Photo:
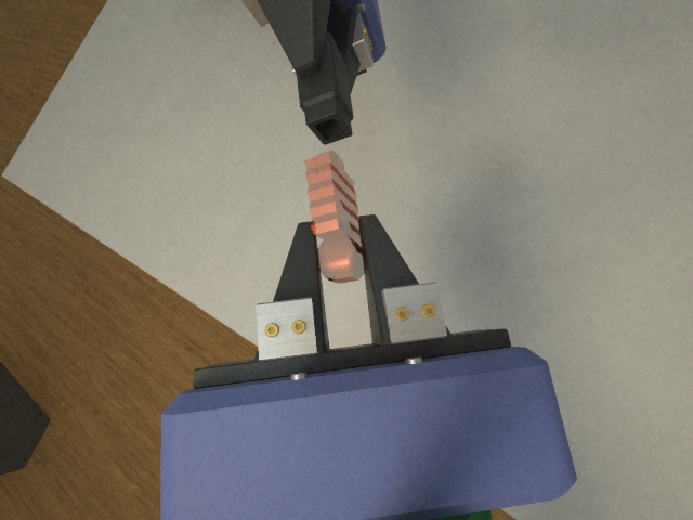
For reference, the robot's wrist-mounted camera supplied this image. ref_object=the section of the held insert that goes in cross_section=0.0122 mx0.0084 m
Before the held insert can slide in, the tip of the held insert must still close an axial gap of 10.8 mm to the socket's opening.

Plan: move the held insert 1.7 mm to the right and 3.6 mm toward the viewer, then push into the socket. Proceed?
Yes. It's already straight, so go ahead.
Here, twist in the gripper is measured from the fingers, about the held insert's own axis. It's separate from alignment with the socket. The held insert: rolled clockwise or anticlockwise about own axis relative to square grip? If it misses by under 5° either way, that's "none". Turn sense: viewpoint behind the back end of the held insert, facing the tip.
Anticlockwise
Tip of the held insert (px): [329, 159]
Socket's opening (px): [330, 130]
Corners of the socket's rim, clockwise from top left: [313, 125], [334, 117], [345, 134], [326, 141]
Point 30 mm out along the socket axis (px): [339, 199]
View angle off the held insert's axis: 59°
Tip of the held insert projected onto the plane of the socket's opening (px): [326, 136]
